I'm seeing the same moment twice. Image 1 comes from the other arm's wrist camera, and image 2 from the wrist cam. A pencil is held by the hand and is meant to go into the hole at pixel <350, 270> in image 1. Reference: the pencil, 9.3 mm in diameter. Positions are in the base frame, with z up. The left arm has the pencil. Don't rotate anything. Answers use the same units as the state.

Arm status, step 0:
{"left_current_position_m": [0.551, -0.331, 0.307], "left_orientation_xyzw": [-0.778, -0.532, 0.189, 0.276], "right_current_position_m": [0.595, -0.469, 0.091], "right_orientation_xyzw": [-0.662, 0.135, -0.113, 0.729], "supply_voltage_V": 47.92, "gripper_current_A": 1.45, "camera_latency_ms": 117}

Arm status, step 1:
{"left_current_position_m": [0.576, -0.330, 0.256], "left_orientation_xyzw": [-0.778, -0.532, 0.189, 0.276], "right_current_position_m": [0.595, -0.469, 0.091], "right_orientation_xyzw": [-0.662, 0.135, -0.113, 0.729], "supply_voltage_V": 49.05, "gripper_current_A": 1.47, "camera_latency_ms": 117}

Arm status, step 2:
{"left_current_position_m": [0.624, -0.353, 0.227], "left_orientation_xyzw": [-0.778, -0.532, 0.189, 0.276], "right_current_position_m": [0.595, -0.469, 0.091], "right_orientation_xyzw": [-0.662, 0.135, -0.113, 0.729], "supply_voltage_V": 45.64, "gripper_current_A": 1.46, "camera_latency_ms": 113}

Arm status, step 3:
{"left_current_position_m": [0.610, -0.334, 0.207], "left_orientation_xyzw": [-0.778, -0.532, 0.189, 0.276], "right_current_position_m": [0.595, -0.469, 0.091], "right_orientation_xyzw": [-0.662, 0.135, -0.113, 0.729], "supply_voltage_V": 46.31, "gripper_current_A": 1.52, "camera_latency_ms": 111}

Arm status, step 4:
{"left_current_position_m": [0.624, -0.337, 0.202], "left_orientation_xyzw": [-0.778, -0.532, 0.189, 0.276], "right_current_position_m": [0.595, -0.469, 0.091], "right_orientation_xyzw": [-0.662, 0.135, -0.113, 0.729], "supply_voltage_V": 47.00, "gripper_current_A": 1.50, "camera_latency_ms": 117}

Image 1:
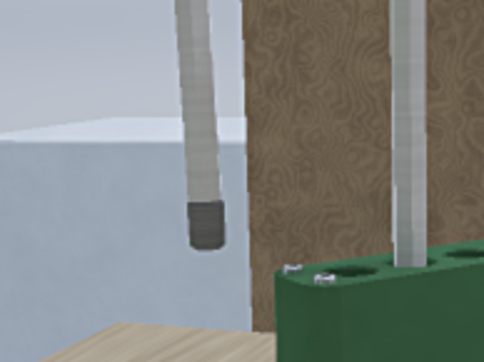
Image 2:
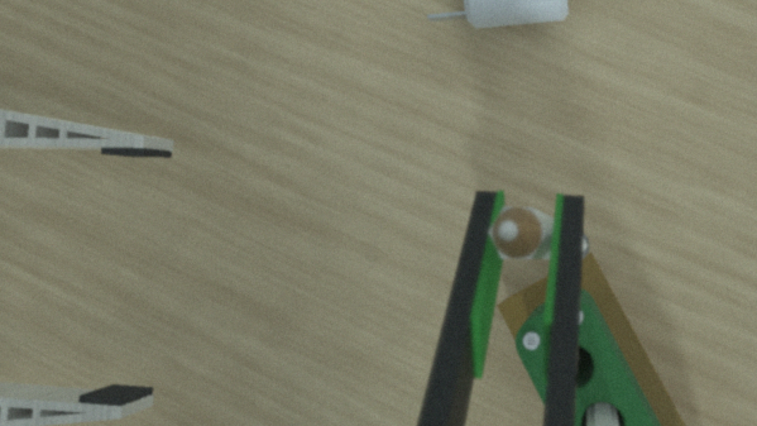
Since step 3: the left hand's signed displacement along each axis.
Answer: [0.014, -0.003, -0.005]
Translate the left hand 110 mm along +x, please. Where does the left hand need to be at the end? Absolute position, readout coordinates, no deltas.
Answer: [0.734, -0.337, 0.202]
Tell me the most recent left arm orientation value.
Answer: [-0.778, -0.532, 0.189, 0.276]
